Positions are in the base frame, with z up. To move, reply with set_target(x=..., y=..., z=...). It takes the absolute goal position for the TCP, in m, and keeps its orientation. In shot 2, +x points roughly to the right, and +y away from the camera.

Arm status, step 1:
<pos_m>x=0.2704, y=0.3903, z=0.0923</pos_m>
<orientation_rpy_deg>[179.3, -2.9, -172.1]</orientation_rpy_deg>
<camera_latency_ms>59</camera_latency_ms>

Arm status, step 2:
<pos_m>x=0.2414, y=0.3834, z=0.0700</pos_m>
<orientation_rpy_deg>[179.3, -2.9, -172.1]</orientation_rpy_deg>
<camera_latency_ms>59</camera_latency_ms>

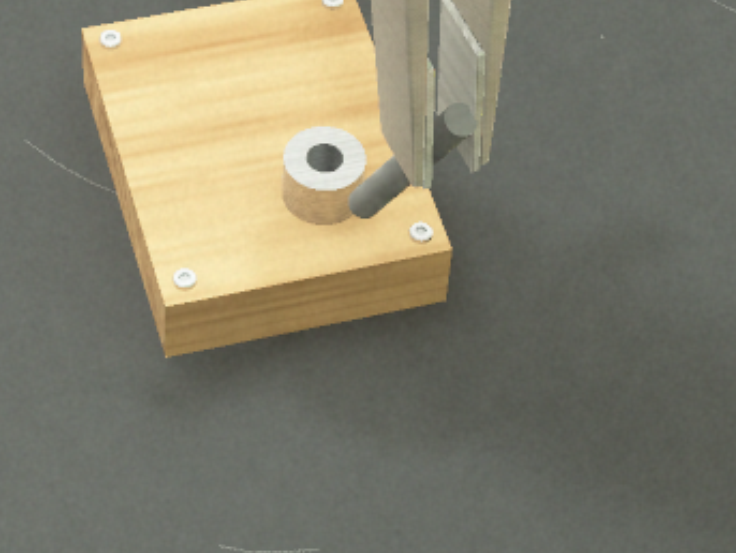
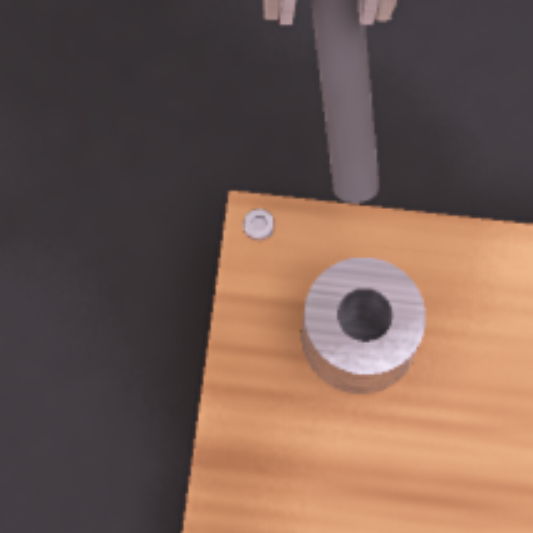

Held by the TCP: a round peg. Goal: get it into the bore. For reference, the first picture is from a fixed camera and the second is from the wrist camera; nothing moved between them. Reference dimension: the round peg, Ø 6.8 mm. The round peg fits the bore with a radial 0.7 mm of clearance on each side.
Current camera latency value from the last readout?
59 ms
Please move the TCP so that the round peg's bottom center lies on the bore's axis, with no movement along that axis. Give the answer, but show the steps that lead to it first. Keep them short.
Now at x=0.2414, y=0.3834, z=0.0700
Move by x=0.0033, y=-0.0179, z=0.0000
x: 0.2414 + 0.0033 = 0.2447
y: 0.3834 - 0.0179 = 0.3655
z: 0.0700 + 0.0000 = 0.0700
So: set_target(x=0.2447, y=0.3655, z=0.0700)
